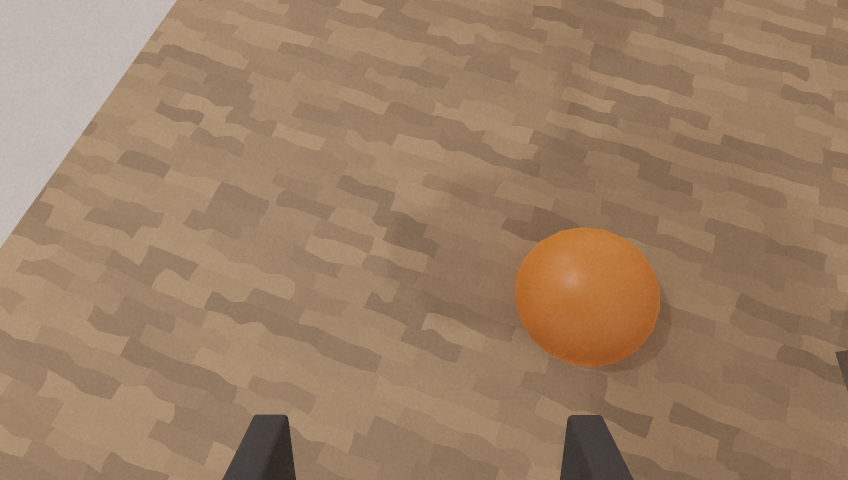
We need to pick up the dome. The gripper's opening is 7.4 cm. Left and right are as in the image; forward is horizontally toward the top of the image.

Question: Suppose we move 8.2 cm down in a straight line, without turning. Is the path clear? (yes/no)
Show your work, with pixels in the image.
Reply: Path of the gripper's tip: [427, 451] to [427, 436]
Height above the table: 10.8 cm to 2.6 cm
Nothing is in the way.
Answer: yes
